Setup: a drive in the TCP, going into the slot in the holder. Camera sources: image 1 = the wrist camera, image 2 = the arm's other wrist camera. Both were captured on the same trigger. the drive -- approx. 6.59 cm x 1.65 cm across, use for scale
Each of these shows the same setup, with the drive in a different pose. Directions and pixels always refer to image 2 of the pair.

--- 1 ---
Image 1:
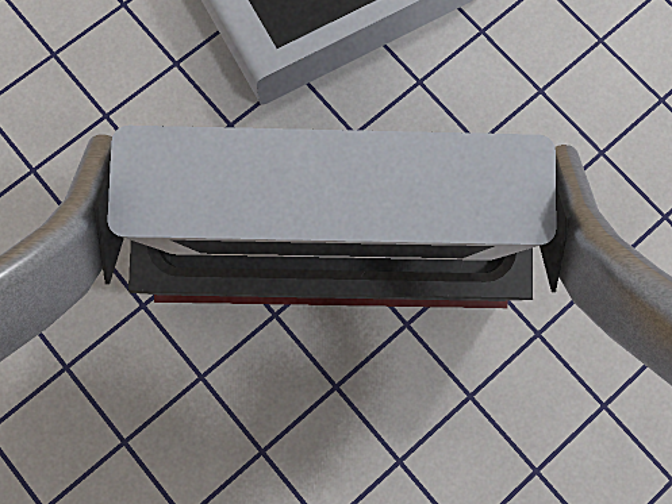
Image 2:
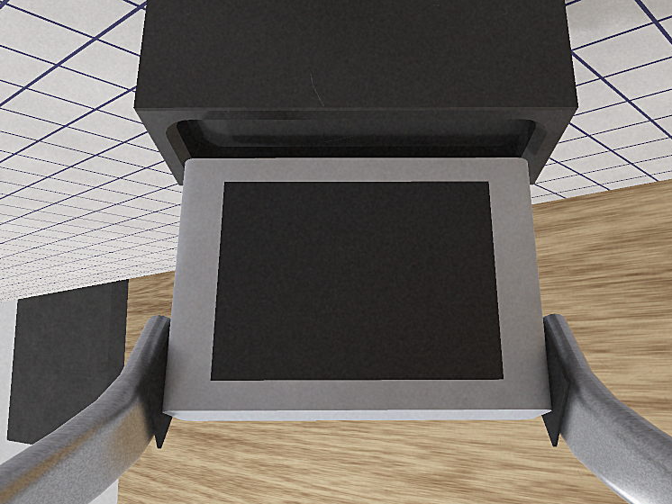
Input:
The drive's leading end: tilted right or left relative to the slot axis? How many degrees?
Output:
0°
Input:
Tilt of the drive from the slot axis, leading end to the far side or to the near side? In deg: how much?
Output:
0°
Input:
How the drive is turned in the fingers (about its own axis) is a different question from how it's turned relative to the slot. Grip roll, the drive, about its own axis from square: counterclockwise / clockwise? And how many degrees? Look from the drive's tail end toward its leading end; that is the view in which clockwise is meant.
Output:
0°
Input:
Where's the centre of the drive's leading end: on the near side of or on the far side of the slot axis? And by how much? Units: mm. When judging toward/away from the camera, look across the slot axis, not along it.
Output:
0.0 mm

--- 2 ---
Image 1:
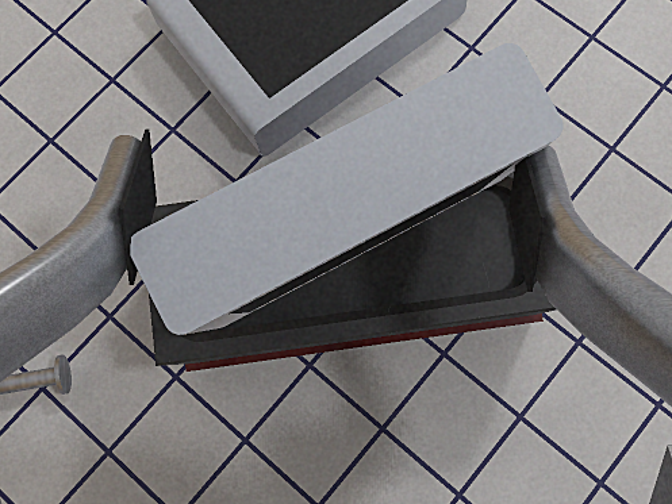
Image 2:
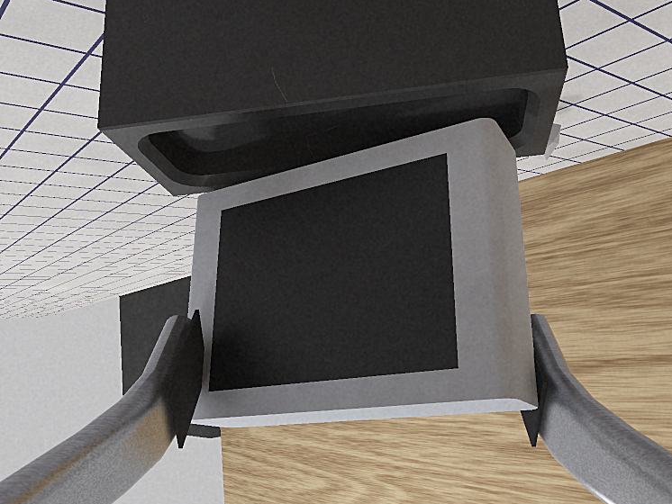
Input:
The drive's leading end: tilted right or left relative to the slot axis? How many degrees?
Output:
Right, 3°
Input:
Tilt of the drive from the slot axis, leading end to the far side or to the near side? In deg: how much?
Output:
Far side, 2°
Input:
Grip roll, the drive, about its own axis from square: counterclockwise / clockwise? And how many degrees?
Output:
Counterclockwise, 29°
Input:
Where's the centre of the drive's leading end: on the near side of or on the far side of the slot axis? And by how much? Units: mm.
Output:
Far side, 7.9 mm

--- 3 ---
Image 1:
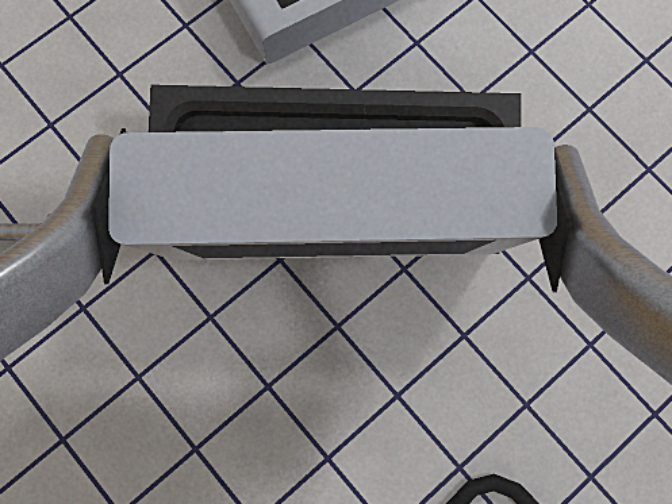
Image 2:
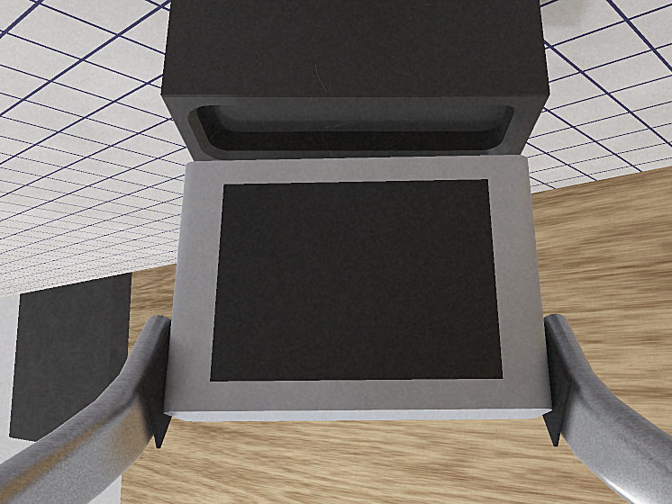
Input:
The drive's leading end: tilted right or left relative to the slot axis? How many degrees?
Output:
0°
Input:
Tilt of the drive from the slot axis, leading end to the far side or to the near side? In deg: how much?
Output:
0°
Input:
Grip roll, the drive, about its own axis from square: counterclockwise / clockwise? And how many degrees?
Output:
Counterclockwise, 2°
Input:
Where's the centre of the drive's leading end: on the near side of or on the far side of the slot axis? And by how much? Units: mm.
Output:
Near side, 13.6 mm
